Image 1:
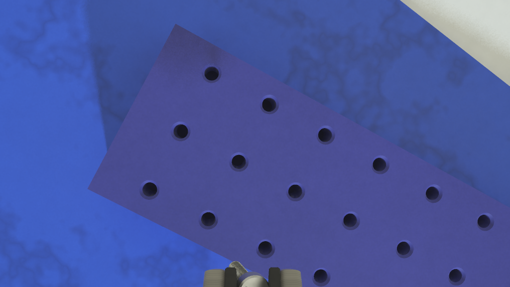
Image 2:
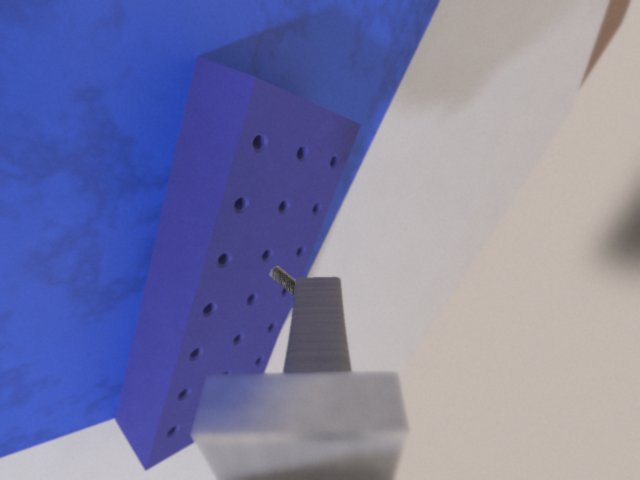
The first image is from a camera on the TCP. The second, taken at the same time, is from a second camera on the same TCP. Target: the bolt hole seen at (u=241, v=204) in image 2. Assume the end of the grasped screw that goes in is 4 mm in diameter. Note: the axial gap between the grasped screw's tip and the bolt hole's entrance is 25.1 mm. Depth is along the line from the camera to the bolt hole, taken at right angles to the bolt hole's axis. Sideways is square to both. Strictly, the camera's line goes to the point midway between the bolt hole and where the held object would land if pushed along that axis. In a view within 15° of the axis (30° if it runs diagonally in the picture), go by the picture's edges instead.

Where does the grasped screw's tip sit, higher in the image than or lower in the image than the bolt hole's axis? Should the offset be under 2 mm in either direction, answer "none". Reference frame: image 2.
lower

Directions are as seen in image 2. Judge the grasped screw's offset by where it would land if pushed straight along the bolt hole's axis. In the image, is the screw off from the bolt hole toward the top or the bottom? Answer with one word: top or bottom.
bottom

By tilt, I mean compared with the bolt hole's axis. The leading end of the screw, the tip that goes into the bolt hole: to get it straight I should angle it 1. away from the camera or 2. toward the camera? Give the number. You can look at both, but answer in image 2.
1

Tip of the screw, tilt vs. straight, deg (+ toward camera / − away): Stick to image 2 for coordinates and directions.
10°
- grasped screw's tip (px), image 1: [235, 268]
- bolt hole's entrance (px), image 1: [208, 219]
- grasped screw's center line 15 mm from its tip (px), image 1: [247, 284]
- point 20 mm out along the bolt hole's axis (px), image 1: [206, 235]
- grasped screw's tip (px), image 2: [273, 270]
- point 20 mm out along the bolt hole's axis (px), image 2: [281, 231]
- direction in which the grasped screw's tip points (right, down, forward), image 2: [-0.75, -0.55, 0.35]
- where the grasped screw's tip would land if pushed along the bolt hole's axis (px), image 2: [225, 233]
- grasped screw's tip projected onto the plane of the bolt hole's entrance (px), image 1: [232, 243]
